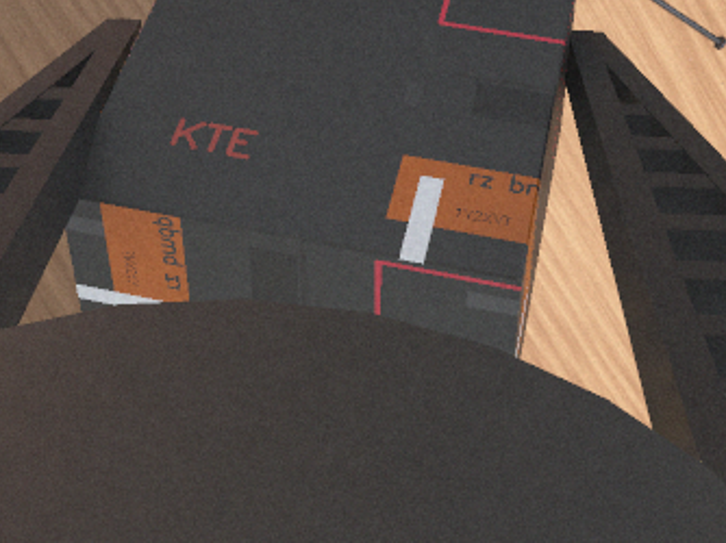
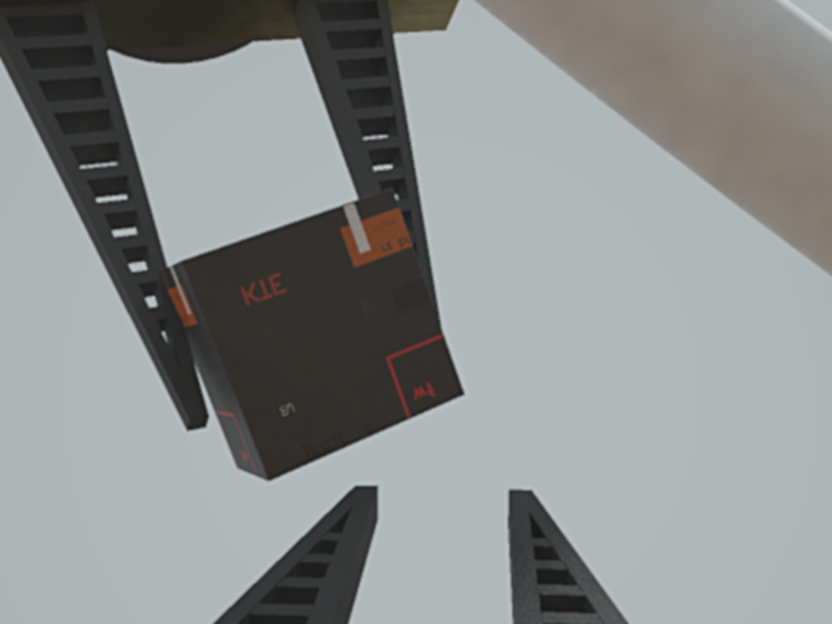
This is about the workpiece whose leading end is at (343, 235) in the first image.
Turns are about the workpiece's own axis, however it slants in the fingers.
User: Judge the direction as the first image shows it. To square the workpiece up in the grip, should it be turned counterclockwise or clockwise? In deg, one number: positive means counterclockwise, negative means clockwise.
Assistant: 11
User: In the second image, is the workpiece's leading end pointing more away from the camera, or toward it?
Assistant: Toward
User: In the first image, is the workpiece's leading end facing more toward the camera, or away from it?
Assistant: Away
